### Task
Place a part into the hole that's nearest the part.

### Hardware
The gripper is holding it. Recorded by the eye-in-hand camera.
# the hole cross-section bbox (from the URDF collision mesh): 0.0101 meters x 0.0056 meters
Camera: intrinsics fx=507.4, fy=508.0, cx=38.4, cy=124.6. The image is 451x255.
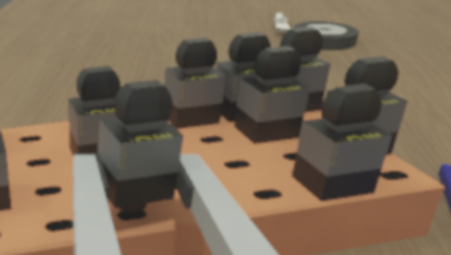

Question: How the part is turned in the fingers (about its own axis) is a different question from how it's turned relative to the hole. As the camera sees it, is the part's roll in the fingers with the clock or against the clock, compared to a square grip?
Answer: against the clock
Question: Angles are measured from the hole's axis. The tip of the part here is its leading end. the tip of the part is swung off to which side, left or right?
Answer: left
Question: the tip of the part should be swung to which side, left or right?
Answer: right
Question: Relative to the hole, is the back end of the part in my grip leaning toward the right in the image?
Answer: Yes
